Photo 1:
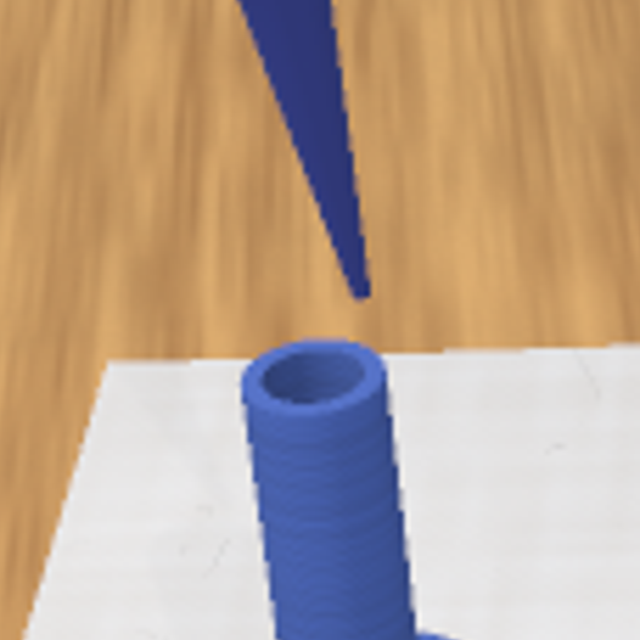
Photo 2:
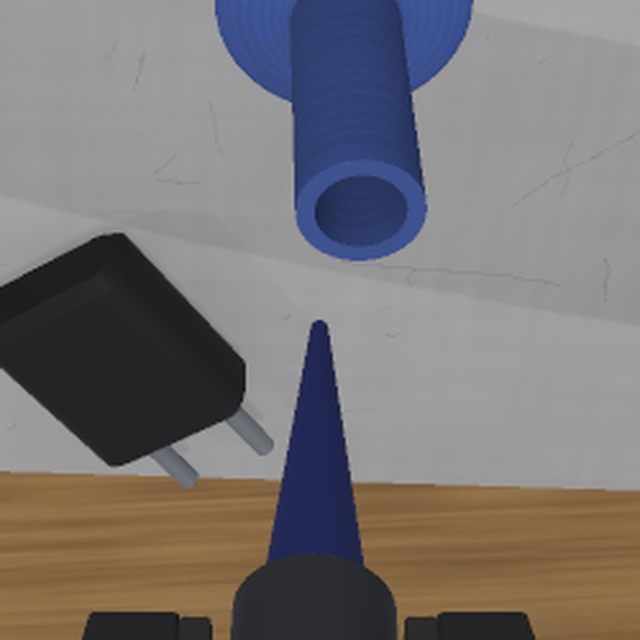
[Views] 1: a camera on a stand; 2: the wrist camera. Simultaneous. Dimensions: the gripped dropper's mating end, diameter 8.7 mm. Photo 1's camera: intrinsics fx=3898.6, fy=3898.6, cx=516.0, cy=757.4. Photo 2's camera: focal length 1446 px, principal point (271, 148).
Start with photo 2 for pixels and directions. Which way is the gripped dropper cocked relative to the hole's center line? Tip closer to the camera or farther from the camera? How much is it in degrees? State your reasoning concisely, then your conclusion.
If it were straight, the gripped dropper would be seen about 45° from end-on
It's seen about 38° from end-on
Its tail end leans 45 - 38 = 7° closer to the camera, so its tip points farther from the camera
=> 7 deg farther
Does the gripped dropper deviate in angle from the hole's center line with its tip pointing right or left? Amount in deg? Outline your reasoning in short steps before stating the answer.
Tip at (319, 327)
30 mm back along its center line: (315, 556)
If it were straight, that would be at (330, 583)
The difference has a component of 13.0 px left
At about 12.14 px/mm, that's 13.0 / 12.14 = 1.1 mm
Its tail end leans asin(1.1 / 30) = 2° that way, so its tip points right
=> 2 deg right
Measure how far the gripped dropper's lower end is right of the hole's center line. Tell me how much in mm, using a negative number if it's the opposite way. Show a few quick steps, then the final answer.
Tip at (319, 327), hole at (361, 211)
Gap along the axis ≈ 10.8 mm
Pushed straight in, it lands at (316, 254)
Its miss has a component of 47.3 px left
Scale that way ≈ 9.61 px/mm
Offset = 47.3 / 9.61 = 4.9 mm
=> -4.9
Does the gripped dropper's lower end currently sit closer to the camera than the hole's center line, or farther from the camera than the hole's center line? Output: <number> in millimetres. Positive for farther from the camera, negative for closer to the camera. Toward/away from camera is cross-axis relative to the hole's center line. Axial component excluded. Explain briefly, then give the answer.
Photo 2: tip at (319, 327), hole at (361, 211)
Photo 1: tip at (361, 295), hole at (313, 376)
Let g be the gap along the axis, d the offset away from photo 2's camera, and s the offset to the right in photo 2
s ≈ -4.9 mm
In photo 2 it looks 11.1 mm out along the axis: 0.65 g + 0.76 d + 0.02 s = 11.1
In photo 1 it looks 6.7 mm out along the axis: 0.86 g - 0.03 d + 0.5 s = 6.7
Solving: g = 10.8 mm, d = 5.5 mm
=> 5.5
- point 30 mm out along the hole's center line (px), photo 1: (274, 82)
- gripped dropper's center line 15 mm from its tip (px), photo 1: (324, 151)
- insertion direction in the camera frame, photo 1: [0.08, 0.80, 0.59]
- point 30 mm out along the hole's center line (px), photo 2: (379, 435)
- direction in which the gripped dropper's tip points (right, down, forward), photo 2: [0.04, -0.52, 0.85]
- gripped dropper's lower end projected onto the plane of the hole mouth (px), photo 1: (373, 398)
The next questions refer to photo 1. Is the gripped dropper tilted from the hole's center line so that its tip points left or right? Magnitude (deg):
7 deg right
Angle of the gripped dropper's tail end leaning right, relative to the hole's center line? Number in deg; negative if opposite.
-7
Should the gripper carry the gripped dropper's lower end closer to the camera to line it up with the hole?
no
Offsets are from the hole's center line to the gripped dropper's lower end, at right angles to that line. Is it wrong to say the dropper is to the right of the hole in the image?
No
